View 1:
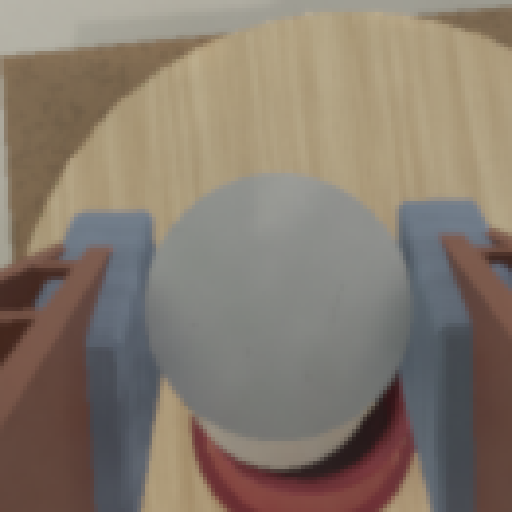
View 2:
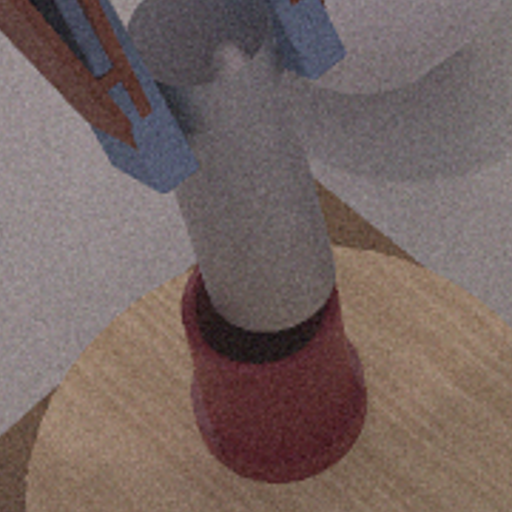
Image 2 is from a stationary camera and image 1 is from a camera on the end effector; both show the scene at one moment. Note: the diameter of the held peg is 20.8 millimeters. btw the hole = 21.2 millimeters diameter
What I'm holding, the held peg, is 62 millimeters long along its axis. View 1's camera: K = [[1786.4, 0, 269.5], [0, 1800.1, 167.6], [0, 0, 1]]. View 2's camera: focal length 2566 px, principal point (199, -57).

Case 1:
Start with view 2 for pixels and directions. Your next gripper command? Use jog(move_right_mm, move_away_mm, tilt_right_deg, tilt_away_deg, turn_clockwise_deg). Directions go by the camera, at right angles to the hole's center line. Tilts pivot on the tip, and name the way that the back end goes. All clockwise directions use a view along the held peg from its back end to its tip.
jog(-2.7, -1.2, 3, -5, 0)
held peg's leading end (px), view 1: (279, 373)
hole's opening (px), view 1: (306, 382)
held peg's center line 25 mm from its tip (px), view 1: (279, 351)
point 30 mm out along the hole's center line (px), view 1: (308, 327)
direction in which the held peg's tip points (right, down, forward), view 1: [0.01, 0.20, 0.98]
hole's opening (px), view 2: (259, 302)
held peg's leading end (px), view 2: (271, 276)
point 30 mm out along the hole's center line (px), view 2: (237, 203)
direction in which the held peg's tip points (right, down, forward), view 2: [0.19, 0.66, 0.72]
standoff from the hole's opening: 5.0 mm
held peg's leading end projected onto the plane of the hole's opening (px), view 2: (274, 292)
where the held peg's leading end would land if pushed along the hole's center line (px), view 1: (279, 381)
